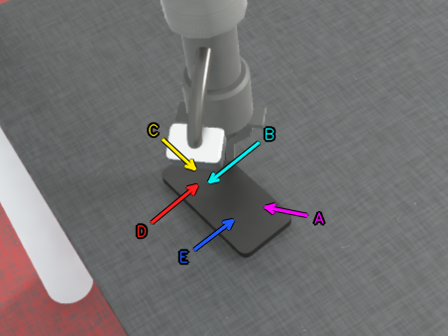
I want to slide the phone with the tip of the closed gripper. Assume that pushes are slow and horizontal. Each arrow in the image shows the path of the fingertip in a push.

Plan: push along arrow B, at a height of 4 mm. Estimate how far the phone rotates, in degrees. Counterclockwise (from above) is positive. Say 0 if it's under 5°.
25
